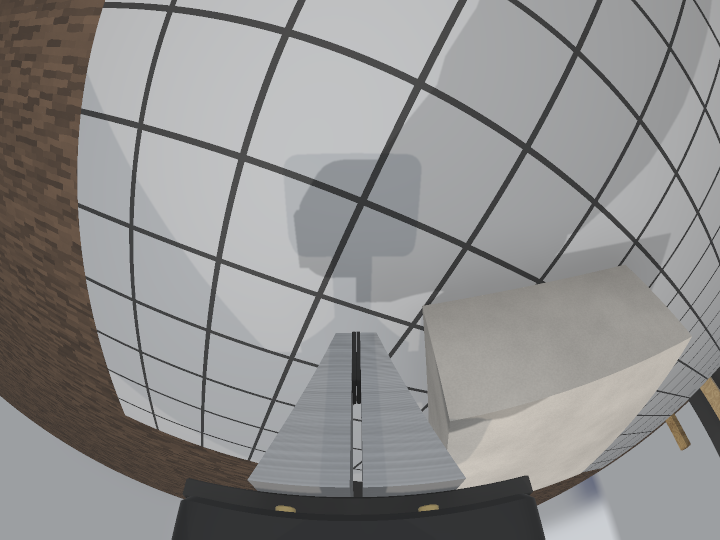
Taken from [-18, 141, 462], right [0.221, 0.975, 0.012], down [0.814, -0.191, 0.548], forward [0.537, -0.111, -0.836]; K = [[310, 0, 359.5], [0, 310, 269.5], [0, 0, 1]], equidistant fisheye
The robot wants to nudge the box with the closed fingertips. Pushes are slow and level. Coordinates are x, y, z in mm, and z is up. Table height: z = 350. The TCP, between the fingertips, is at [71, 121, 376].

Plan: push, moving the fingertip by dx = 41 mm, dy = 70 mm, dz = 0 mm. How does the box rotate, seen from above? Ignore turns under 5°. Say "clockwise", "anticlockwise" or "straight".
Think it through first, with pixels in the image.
The push goes from [356, 344] to [512, 370].
In the image, it goes mostly right.
The center of mass is at [530, 419]. Projected to the push's height, it's at [528, 413].
The push's line passes above the center of mass.
Pushing right, above the center of mass, turns it clockwise.
Answer: clockwise
